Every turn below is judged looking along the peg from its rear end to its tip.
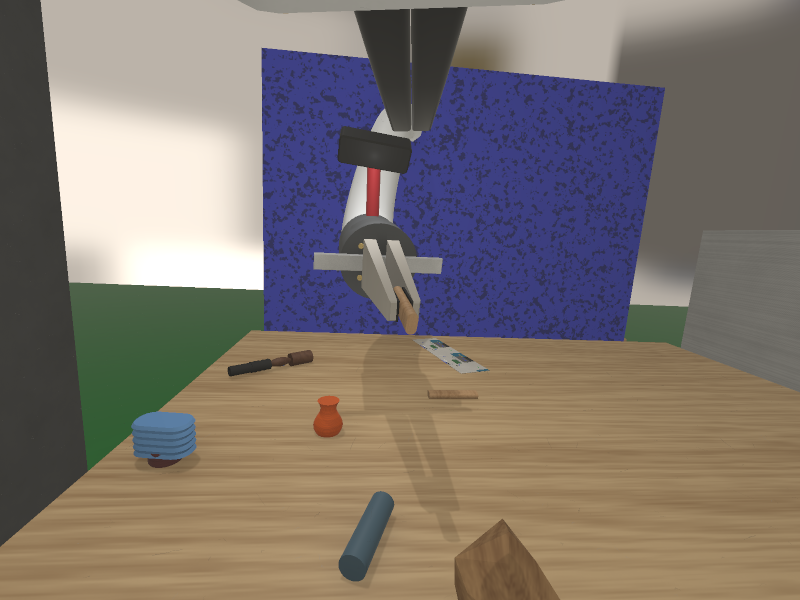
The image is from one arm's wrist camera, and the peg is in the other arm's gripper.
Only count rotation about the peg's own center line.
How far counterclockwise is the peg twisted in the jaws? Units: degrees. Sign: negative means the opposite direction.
4.3
